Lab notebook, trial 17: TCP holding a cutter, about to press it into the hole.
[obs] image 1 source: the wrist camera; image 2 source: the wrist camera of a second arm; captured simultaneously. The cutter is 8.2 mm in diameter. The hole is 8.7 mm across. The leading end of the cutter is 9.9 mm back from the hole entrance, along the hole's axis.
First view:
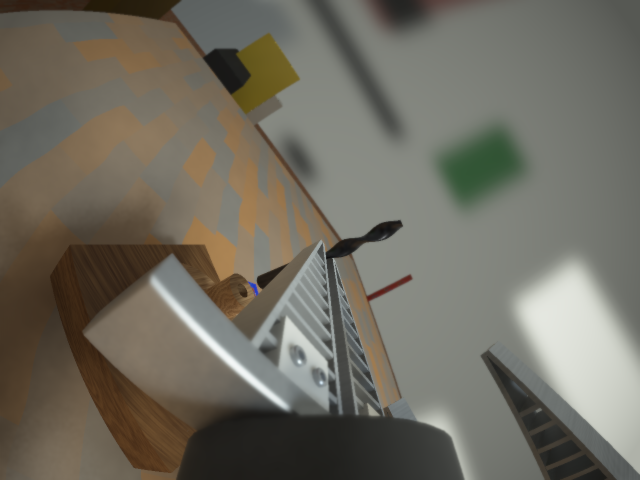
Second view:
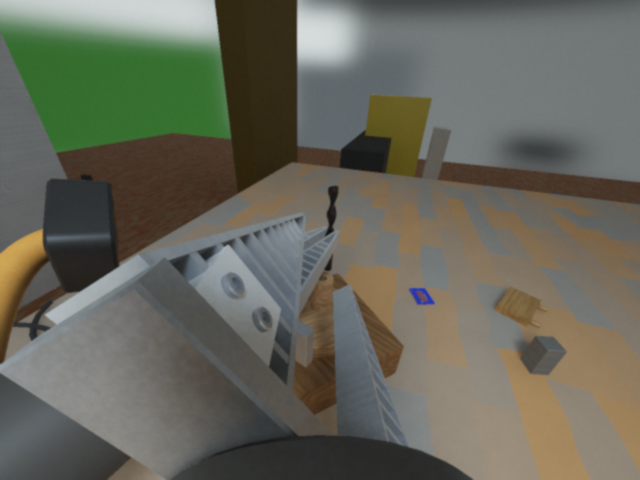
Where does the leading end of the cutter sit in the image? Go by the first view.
(260, 283)
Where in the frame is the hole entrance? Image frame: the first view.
(242, 290)
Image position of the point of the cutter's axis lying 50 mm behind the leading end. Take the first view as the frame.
(341, 249)
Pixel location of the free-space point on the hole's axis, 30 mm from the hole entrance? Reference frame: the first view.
(286, 267)
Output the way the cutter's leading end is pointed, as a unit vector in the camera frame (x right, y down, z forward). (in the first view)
[-0.88, 0.39, 0.26]
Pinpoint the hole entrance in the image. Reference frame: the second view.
(322, 278)
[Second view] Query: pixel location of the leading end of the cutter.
(327, 268)
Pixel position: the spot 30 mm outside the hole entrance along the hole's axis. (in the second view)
(324, 251)
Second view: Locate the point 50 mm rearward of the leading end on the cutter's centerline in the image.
(330, 223)
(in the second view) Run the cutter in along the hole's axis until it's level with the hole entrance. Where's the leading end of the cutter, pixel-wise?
(326, 277)
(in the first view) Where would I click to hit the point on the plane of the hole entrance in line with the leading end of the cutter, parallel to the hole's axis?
(246, 290)
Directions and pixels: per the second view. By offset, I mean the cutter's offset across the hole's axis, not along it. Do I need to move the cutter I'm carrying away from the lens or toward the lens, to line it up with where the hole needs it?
I need to move it toward the lens.
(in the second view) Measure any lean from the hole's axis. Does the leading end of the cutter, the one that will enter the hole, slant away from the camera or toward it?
away
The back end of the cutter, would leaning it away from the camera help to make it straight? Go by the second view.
Yes
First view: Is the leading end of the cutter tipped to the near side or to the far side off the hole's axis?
Far side
